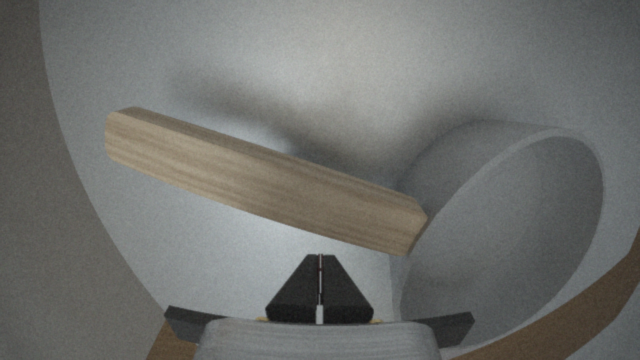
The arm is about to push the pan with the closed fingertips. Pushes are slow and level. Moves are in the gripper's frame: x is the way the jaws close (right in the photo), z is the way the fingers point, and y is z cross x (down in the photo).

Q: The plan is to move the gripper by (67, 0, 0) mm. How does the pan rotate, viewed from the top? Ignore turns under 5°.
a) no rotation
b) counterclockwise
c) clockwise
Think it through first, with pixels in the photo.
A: The push goes from (320, 259) to (451, 254).
In the photo, it goes mostly right.
The center of mass is at (482, 228). Projected to the push's height, it's at (500, 249).
The push's line passes through the center of mass.
Pushing right, through the center of mass, slides it with almost no turn.
Answer: a

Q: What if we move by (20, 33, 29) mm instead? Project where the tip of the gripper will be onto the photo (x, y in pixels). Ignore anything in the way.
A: (352, 269)

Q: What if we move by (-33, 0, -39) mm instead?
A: (229, 320)

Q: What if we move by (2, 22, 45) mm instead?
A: (323, 239)

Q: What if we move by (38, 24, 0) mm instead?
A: (389, 292)

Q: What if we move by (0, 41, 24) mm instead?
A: (320, 282)

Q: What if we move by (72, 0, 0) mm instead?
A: (458, 254)
